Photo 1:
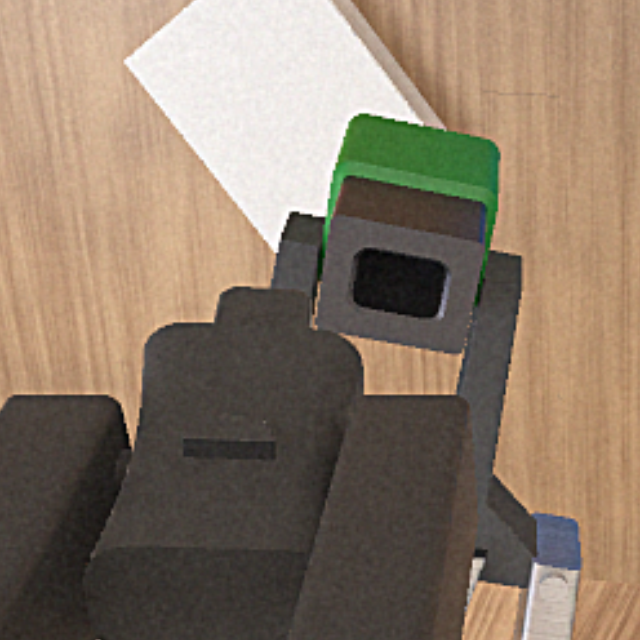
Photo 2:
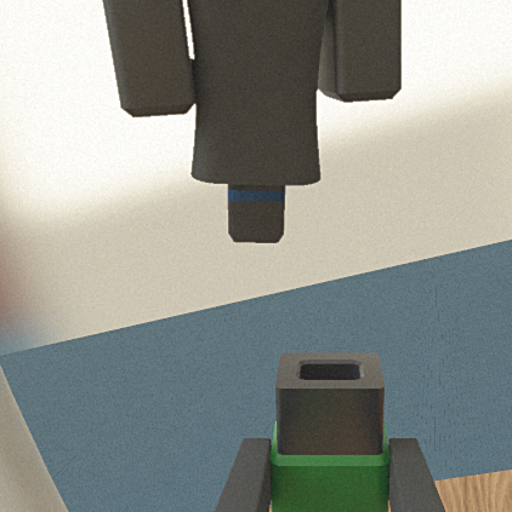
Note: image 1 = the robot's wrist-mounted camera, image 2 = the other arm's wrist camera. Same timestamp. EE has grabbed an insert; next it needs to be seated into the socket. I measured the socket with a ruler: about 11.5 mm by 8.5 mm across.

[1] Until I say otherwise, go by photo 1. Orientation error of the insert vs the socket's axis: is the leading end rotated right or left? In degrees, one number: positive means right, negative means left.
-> -5
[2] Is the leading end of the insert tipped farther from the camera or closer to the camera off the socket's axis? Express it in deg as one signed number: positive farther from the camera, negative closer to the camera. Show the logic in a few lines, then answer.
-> If it were straight, the insert would be seen about 28° from end-on
It's seen about 39° from end-on
Its rear end leans 39 - 28 = 11° farther from the camera, so its leading end points closer to the camera
Final answer: -11
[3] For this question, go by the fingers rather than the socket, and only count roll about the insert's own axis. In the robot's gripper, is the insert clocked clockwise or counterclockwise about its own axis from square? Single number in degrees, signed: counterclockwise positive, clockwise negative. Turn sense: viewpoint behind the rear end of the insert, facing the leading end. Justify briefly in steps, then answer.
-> Across its leading end, its midline runs from (229, 306) to (307, 311)
Square in the fingers, that would run from (230, 310) to (306, 307)
So it's rolled about 7° clockwise
Final answer: -7
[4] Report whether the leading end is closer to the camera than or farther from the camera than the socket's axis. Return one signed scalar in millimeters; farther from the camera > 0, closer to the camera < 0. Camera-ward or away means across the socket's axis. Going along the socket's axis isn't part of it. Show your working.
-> Photo 1: leading end at (268, 309), socket at (399, 286)
Photo 2: leading end at (256, 236), socket at (330, 369)
Let g be the gap along the axis, d the offset away from photo 1's camera, and s the offset to the right in photo 1
s ≈ -14.3 mm
In photo 1 it looks 5.0 mm out along the axis: 0.44 g + 0.9 d + 0.08 s = 5.0
In photo 2 it looks 24.9 mm out along the axis: 0.92 g - 0.4 d - 0.03 s = 24.9
Solving: g = 24.4 mm, d = -5.1 mm
Final answer: -5.1
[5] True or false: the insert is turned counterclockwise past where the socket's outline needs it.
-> True
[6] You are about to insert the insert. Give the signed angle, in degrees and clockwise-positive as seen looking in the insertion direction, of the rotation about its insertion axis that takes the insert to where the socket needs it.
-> +7°
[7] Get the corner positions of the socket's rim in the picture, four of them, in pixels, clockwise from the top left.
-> (359, 249), (448, 266), (437, 323), (349, 307)
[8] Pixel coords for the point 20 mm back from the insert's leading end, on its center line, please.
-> (247, 430)
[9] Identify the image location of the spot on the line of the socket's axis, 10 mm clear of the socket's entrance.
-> (393, 321)
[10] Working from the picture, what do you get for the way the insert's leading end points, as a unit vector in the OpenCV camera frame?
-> [-0.08, -0.67, 0.74]
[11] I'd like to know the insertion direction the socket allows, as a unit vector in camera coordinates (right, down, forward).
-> [-0.06, -0.50, 0.86]
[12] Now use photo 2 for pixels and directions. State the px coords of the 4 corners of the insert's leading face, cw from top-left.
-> (233, 229), (277, 230), (279, 243), (232, 242)
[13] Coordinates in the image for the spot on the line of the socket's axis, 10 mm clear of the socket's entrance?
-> (330, 320)
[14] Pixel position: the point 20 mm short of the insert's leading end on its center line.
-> (256, 128)
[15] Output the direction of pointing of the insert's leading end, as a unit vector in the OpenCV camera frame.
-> [-0.06, 0.85, 0.52]
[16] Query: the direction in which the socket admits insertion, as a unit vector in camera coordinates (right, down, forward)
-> [0.00, 0.94, 0.35]
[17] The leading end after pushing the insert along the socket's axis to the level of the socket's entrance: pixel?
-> (260, 357)
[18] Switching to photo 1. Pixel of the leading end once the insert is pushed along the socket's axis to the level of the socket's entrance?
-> (297, 223)
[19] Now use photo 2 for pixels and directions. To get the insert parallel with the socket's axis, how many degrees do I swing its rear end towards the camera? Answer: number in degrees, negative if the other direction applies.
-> -11
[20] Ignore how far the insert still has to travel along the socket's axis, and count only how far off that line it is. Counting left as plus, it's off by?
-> 13.4 mm
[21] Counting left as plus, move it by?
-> -13.4 mm
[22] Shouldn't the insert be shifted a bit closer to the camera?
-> Yes
